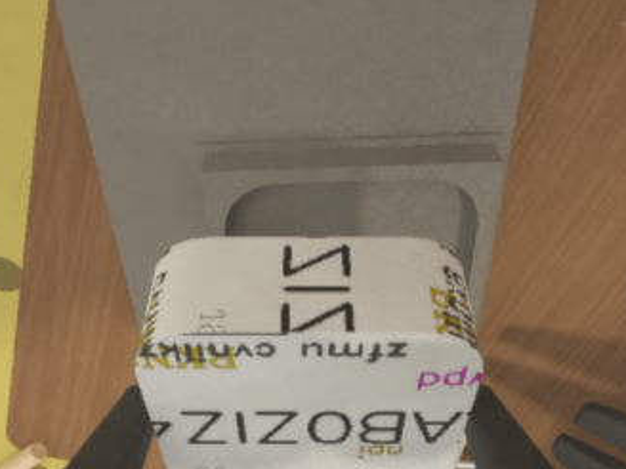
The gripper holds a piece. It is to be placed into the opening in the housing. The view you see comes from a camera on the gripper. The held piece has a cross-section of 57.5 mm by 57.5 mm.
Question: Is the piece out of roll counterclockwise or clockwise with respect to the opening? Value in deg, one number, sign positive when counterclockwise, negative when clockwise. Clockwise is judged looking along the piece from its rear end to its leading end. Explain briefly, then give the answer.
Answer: Across its leading end, its midline runs from [171, 340] to [447, 340]
Matched to the opening, that would run from [171, 342] to [447, 337]
So it's rolled about 2° clockwise
Answer: -2

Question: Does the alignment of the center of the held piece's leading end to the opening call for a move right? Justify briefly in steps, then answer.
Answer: Leading end at [309, 340], opening at [350, 287]
Gap along the axis ≈ 36.4 mm
Pushed straight in, it lands at [306, 242]
Its miss has a component of 40.7 px left
Scale that way ≈ 3.88 px/mm
Offset = 40.7 / 3.88 = 10.5 mm
Answer: Yes

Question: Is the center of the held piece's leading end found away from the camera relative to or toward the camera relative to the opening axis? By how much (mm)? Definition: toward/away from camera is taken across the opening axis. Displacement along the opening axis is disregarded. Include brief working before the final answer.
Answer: Leading end at [309, 340], opening at [350, 287]
Gap along the axis ≈ 36.4 mm
Pushed straight in, it lands at [306, 242]
Its miss has a component of 47.3 px toward the camera
Scale that way ≈ 3.14 px/mm
Offset = 47.3 / 3.14 = 15.1 mm
Answer: Toward, 15.1 mm

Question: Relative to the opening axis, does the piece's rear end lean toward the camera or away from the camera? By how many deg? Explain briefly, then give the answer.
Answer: Leading end at [309, 340]
20 mm back along its center line: [309, 422]
If it were straight, that would be at [311, 413]
The difference has a component of 10.5 px away from the camera
At about 3.57 px/mm, that's 10.5 / 3.57 = 2.9 mm
Its rear end leans asin(2.9 / 20) = 8° that way, so its leading end points toward the camera
Answer: Away, 8 deg
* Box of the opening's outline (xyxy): [218, 176, 485, 374]
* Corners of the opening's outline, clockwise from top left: [218, 186], [485, 176], [455, 367], [243, 374]
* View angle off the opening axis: 38 deg
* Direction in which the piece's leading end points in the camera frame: [0.00, -0.74, 0.67]
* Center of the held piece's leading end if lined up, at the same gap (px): [361, 387]
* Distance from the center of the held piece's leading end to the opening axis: 18.4 mm
